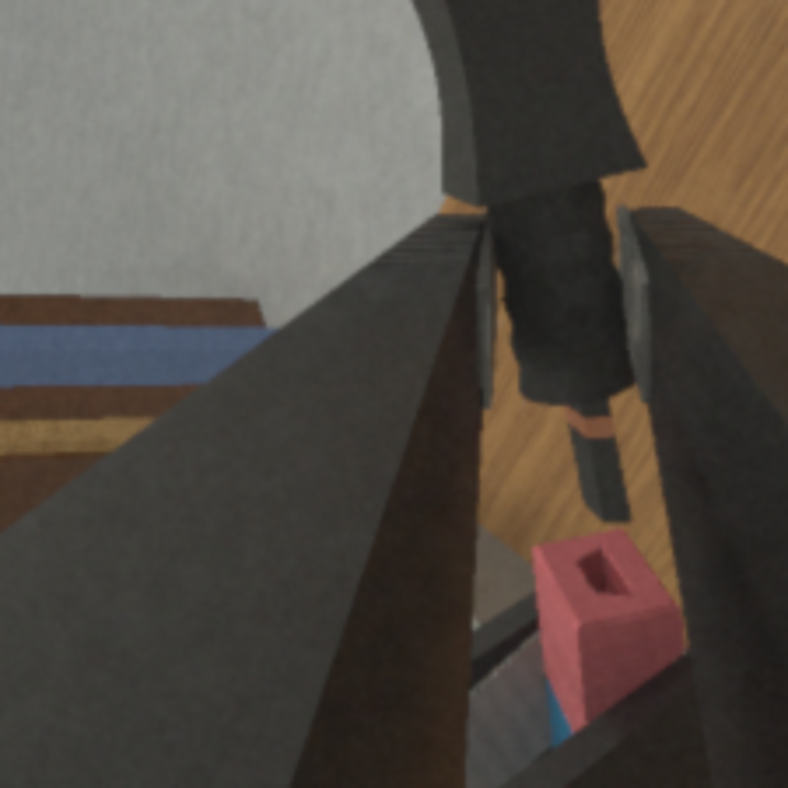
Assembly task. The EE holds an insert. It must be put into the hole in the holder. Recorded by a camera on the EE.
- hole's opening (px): (602, 572)
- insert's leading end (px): (604, 510)
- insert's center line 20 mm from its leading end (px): (555, 256)
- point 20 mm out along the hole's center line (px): (577, 334)
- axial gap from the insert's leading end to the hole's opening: 8 mm
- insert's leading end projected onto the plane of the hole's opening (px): (615, 619)
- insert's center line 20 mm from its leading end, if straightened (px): (578, 255)

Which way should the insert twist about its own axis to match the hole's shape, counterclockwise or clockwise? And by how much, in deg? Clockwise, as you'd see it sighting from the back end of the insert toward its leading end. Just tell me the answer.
3.3 degrees clockwise

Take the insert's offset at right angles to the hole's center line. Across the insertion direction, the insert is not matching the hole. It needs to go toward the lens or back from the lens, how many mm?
Back from the lens, 8 mm.

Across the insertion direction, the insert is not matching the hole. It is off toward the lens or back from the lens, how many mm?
Toward the lens, 8 mm.

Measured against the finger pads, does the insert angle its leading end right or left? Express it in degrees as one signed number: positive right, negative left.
9.5

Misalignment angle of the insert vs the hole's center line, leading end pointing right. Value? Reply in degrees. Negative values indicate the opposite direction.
5.4

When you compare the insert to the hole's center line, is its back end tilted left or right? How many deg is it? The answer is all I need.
5.4 degrees left

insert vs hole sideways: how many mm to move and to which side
1 mm, left

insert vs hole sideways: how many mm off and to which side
1 mm, right

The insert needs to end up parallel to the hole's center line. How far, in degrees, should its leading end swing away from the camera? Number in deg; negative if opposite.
2.6
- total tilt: 6.0 degrees
